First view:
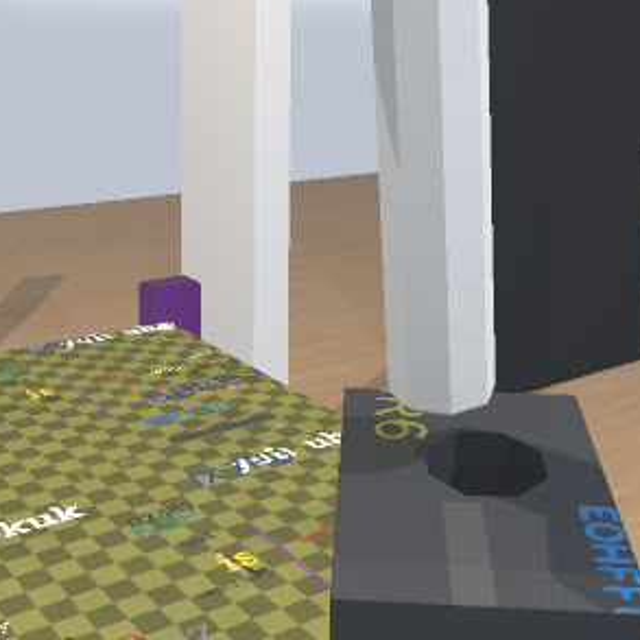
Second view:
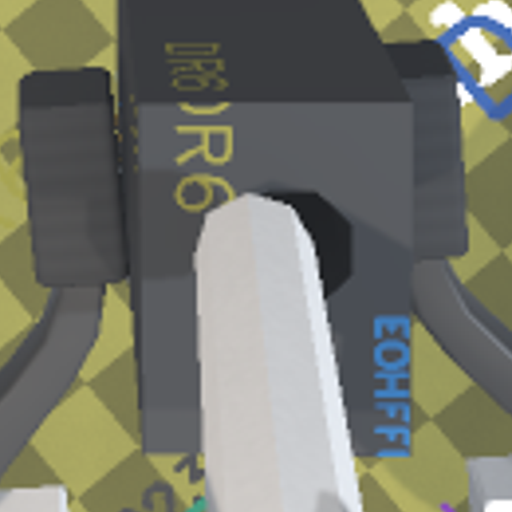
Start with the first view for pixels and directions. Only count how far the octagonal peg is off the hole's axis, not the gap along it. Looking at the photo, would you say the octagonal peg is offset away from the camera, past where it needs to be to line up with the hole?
Yes
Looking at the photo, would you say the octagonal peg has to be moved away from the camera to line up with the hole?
No
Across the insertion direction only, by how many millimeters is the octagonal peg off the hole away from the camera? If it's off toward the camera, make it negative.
+2 mm
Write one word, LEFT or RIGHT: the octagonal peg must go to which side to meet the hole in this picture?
RIGHT
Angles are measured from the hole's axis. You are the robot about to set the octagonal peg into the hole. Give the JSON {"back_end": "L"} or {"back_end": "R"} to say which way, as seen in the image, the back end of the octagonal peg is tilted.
{"back_end": "L"}
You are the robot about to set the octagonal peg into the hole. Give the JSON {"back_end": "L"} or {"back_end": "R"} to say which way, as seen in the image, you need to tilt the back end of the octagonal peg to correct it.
{"back_end": "R"}
